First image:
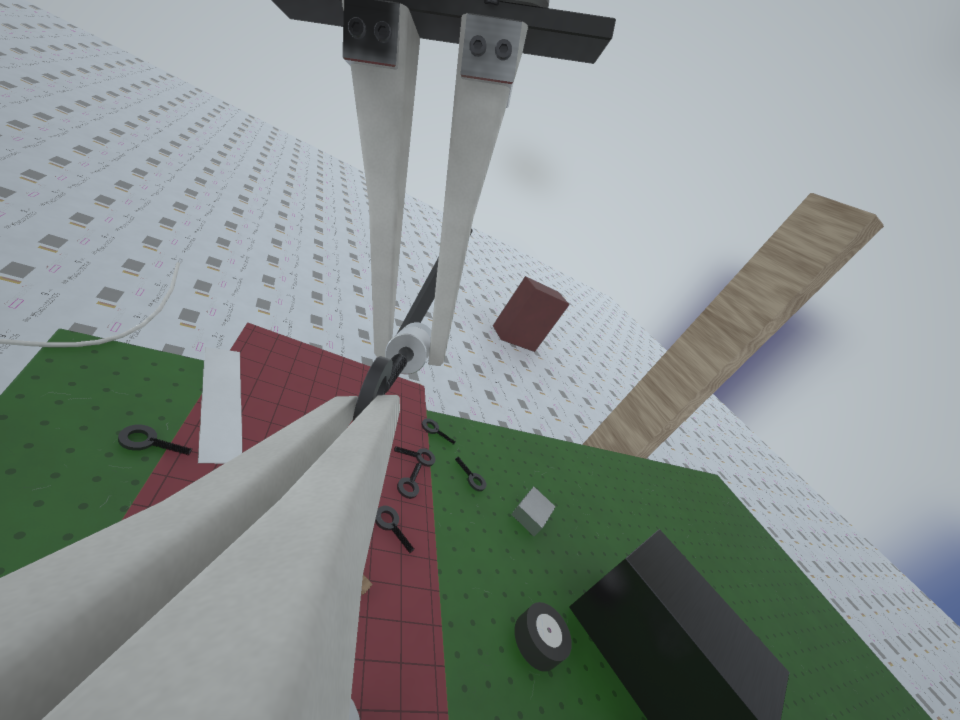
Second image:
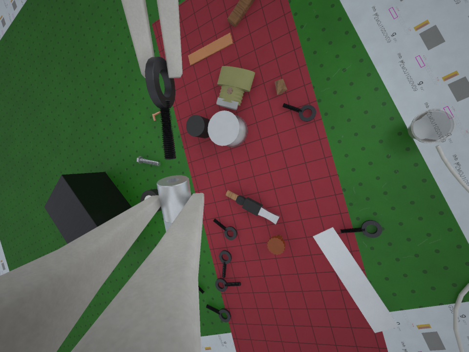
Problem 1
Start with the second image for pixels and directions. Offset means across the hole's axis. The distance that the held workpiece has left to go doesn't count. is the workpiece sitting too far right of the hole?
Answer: yes
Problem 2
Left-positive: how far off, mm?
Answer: -0.6 mm
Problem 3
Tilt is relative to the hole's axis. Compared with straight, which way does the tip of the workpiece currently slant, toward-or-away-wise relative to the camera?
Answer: Toward the camera
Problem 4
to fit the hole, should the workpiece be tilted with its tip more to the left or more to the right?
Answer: right
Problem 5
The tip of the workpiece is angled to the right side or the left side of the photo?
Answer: It is angled to the left side.
